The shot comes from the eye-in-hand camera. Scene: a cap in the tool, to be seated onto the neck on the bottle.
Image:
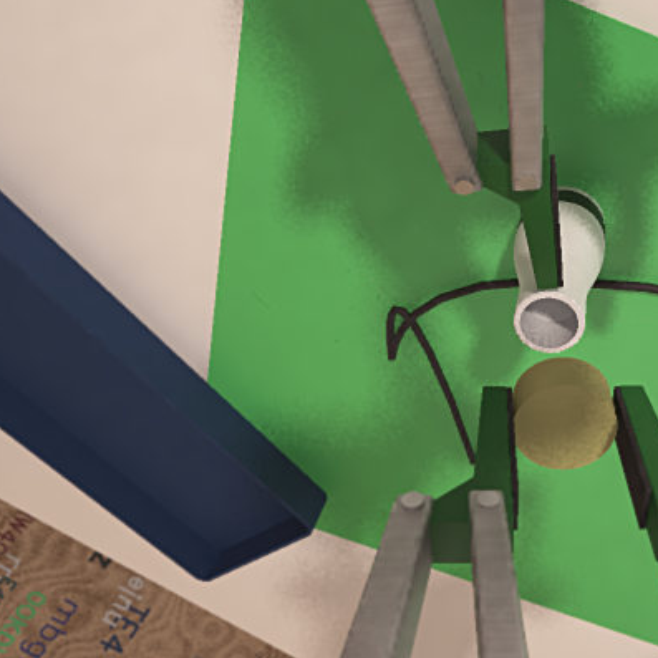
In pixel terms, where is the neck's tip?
(548, 323)

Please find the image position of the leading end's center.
(560, 398)

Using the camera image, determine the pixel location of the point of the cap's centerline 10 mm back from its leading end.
(563, 420)

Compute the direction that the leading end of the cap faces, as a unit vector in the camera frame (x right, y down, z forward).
[0.04, -0.54, 0.84]

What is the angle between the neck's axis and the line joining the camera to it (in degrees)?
31°

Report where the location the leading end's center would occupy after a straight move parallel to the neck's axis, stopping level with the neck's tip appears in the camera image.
(566, 333)

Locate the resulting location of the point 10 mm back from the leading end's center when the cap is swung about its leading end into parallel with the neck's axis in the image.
(558, 422)

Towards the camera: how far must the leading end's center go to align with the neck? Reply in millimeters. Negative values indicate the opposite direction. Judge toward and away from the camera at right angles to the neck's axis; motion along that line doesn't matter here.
3

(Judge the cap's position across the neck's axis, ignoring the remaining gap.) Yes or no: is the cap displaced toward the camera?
No

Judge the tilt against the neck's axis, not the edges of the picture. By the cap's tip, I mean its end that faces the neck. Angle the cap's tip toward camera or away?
toward

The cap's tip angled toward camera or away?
away

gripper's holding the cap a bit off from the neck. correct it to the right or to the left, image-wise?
to the left

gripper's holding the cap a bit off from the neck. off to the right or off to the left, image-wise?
to the right
